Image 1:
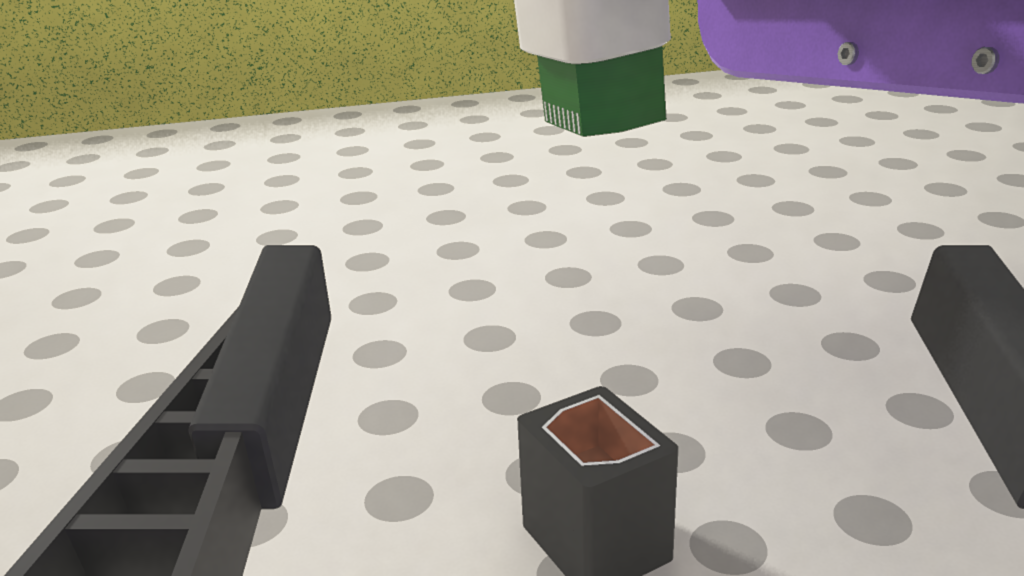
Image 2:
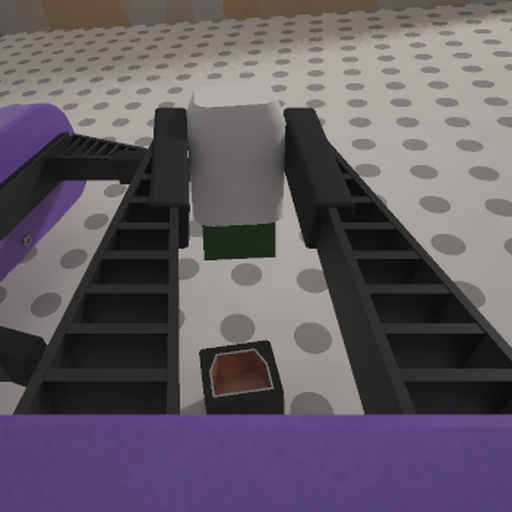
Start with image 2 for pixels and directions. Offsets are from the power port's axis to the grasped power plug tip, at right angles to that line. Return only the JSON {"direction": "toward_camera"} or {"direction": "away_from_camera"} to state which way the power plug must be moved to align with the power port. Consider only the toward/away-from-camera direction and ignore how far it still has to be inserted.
{"direction": "away_from_camera"}

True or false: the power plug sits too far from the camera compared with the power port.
False

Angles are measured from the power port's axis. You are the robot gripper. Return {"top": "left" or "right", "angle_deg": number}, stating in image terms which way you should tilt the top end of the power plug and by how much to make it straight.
{"top": "left", "angle_deg": 3}

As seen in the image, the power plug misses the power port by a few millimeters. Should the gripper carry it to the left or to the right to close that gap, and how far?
To the left, 3.7 mm

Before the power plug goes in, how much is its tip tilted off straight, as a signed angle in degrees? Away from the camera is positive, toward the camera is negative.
-4°

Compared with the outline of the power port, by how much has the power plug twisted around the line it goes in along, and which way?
Clockwise, 4°.

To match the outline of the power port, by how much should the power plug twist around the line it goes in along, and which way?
Anticlockwise, 4°.
